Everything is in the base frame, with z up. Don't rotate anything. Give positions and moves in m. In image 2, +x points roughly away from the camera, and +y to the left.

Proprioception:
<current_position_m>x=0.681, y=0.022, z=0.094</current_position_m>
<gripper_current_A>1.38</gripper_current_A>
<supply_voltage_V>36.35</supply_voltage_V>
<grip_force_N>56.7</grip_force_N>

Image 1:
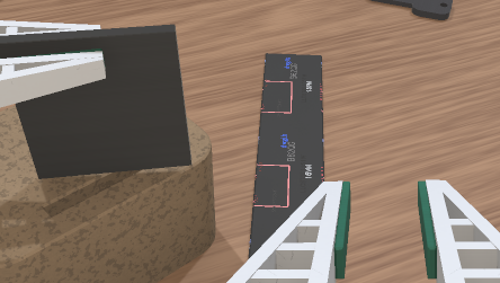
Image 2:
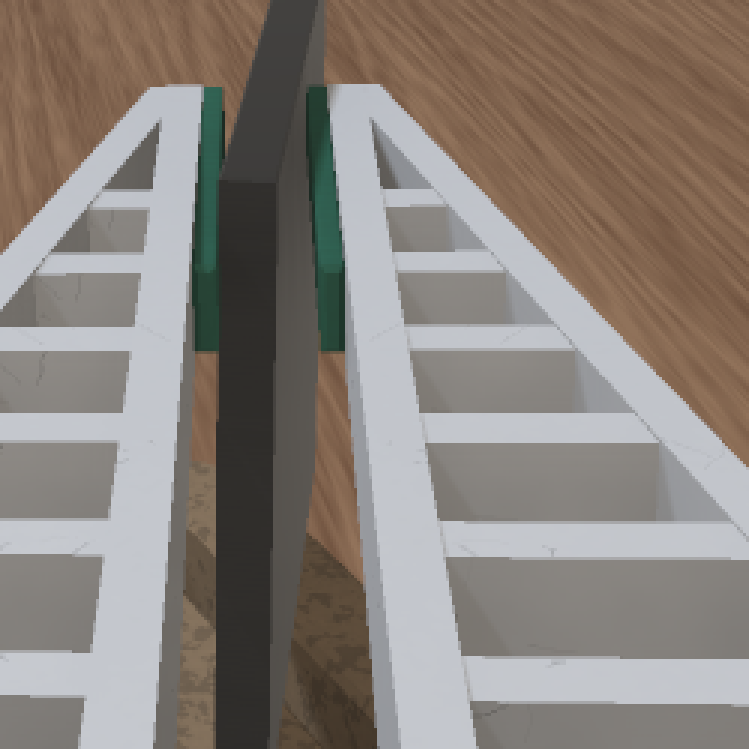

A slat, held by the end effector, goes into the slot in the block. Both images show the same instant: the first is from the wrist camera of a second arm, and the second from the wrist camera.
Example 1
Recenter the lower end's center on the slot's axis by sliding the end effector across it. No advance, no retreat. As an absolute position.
x=0.681, y=0.022, z=0.094
